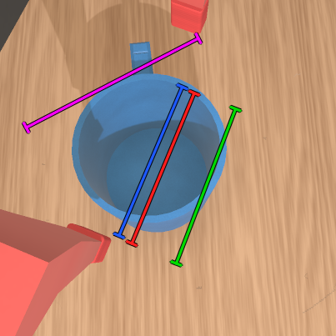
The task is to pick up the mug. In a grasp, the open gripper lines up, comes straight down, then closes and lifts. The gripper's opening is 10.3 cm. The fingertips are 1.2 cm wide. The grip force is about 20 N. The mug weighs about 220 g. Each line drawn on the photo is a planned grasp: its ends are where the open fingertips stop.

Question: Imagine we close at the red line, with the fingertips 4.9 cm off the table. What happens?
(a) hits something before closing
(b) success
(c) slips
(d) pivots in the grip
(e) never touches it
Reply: b
